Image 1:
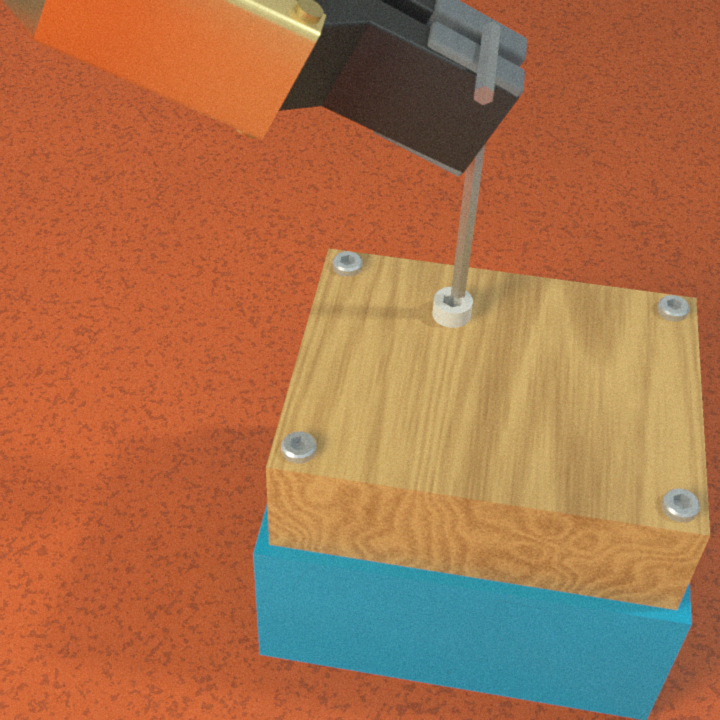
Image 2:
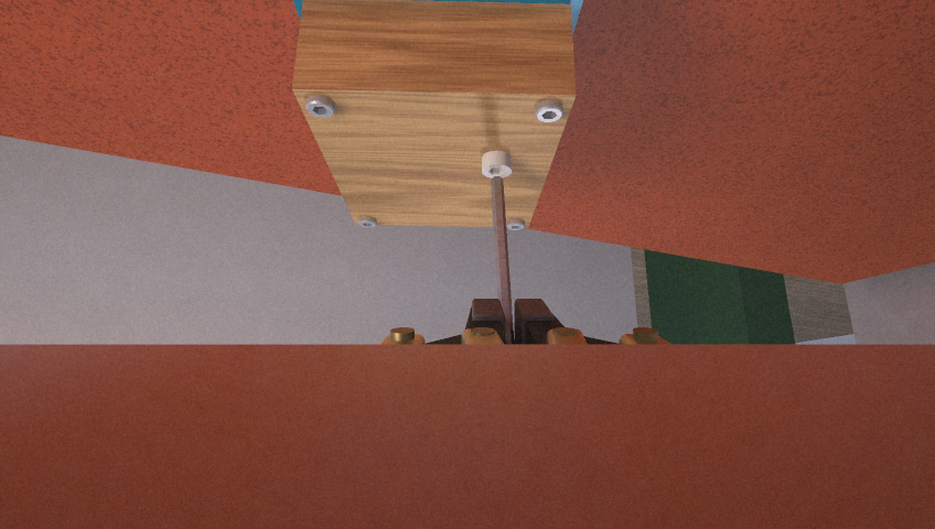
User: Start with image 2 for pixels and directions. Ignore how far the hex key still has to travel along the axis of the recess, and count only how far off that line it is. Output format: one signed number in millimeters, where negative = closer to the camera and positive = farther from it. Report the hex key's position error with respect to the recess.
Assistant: 1
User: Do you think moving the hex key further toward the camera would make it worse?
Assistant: No
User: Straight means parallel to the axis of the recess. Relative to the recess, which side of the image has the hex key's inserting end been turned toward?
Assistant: Left
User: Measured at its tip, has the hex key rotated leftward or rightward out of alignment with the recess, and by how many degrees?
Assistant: Leftward, 3°
